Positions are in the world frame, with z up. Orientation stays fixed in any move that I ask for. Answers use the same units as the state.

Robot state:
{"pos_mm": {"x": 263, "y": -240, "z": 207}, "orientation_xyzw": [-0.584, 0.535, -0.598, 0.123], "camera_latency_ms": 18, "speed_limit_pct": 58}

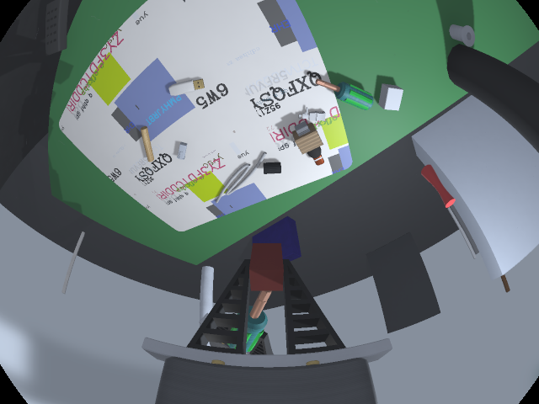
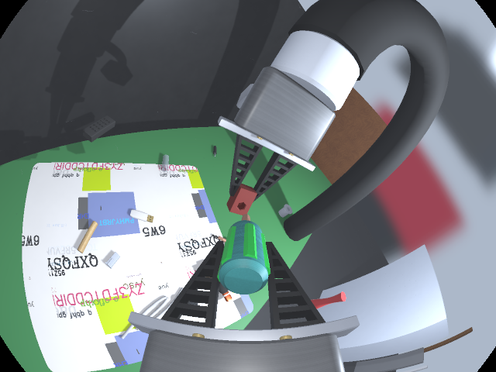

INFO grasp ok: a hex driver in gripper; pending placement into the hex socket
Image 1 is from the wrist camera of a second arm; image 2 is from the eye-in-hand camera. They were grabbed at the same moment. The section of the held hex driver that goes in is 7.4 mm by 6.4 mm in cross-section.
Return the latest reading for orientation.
[-0.584, 0.535, -0.598, 0.123]
